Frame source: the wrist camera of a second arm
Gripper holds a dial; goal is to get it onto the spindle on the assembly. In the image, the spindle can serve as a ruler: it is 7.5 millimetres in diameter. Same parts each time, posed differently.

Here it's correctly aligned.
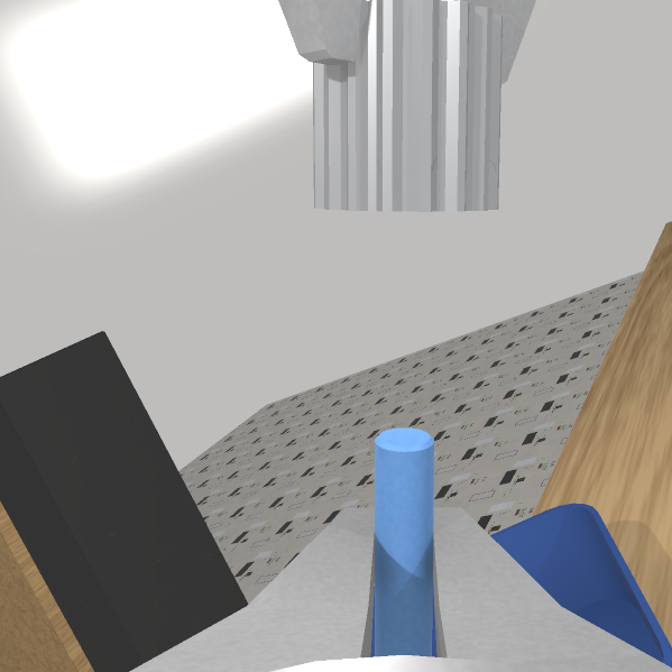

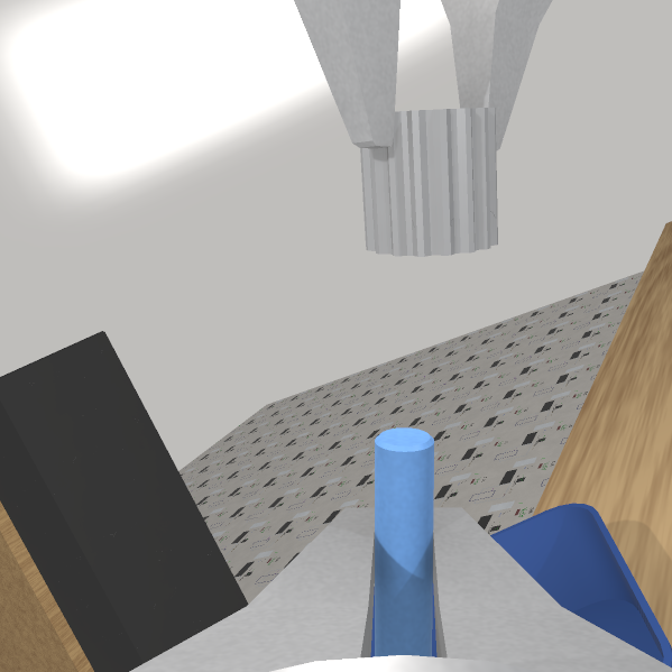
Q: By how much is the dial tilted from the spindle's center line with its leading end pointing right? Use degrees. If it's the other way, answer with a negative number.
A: +3
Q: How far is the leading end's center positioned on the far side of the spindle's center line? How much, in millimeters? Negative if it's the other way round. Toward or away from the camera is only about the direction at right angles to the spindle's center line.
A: +32.7
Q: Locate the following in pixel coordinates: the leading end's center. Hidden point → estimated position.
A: x=431, y=244

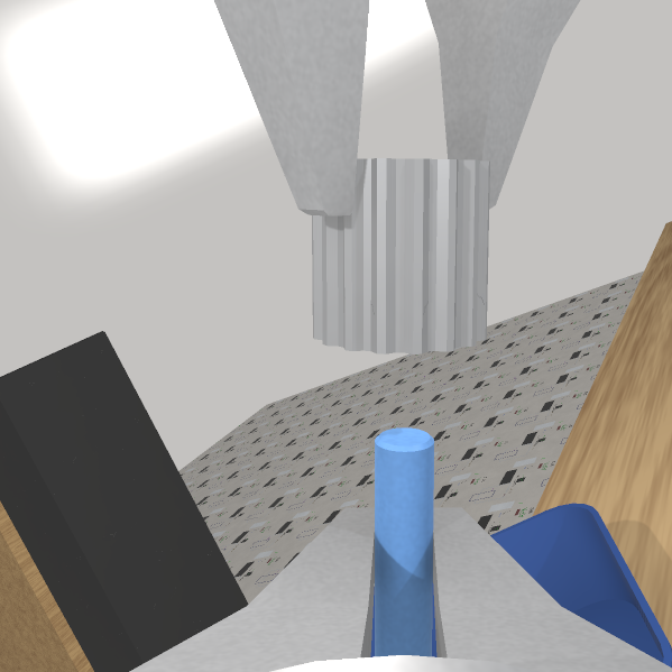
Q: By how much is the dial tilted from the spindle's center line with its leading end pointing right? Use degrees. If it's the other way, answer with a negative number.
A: 0
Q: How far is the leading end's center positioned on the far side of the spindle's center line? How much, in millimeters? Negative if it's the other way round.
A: +3.2
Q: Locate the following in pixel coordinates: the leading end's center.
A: x=399, y=333

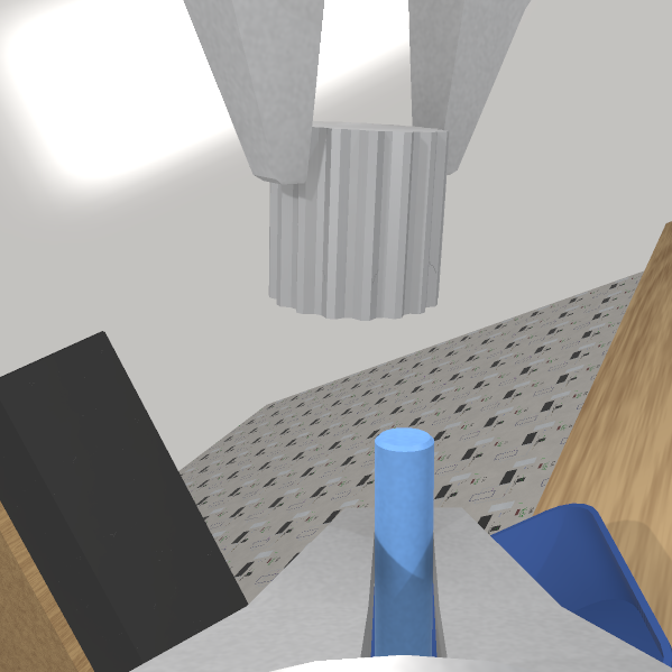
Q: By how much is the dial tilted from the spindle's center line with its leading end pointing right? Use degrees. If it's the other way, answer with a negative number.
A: -3
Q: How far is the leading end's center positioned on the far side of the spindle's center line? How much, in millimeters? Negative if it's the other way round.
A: +6.7
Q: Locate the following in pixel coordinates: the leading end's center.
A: x=354, y=294
